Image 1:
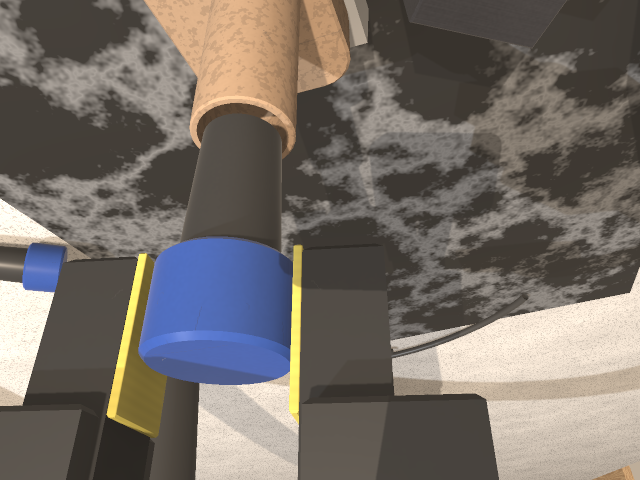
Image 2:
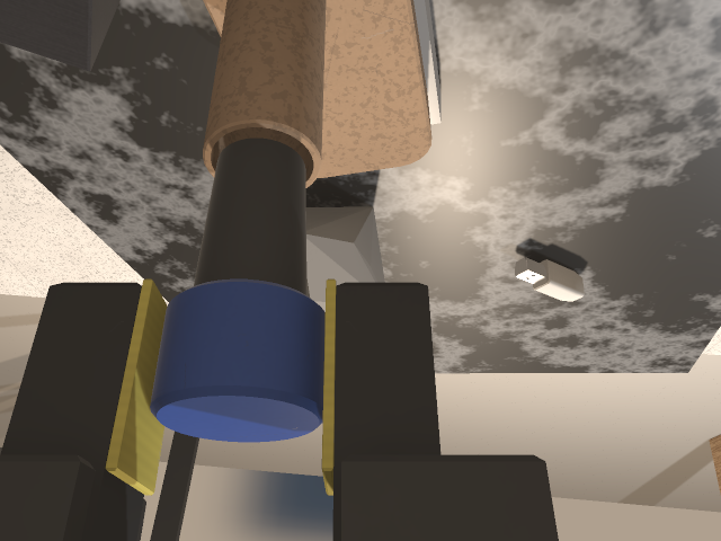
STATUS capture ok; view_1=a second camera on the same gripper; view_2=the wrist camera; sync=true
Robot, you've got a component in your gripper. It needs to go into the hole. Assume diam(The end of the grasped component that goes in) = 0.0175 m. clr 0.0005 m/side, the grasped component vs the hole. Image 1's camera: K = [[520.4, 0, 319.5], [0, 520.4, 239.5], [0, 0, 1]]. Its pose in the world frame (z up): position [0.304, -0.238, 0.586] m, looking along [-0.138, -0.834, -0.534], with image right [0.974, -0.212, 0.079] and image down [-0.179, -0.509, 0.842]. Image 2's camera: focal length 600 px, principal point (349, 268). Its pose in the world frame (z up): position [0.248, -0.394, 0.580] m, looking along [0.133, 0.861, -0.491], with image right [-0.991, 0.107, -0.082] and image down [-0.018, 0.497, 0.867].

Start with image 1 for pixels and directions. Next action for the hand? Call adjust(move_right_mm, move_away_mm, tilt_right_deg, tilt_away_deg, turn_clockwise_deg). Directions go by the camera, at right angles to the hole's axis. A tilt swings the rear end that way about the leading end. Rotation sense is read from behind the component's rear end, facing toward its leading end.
adjust(-0.1, -0.2, 0, 0, 0)
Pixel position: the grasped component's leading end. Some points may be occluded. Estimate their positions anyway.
(242, 141)
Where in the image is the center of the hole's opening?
(243, 136)
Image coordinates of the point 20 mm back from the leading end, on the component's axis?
(233, 225)
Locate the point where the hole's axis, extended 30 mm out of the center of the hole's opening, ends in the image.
(229, 267)
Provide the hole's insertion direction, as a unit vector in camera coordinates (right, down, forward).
[0.00, -0.86, 0.51]
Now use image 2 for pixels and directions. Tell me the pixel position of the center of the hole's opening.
(262, 163)
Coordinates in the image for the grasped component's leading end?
(261, 168)
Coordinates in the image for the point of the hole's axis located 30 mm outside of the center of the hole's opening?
(248, 312)
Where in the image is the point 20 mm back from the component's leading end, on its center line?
(253, 263)
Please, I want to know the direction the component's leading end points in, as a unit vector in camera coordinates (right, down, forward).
[0.00, -0.86, 0.51]
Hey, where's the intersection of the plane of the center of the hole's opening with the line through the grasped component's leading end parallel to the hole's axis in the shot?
(262, 163)
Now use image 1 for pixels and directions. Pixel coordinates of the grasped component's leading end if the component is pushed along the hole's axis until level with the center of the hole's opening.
(243, 137)
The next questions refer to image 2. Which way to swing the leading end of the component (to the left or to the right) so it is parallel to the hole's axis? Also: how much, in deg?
0°
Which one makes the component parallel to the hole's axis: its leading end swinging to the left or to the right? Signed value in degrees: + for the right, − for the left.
0
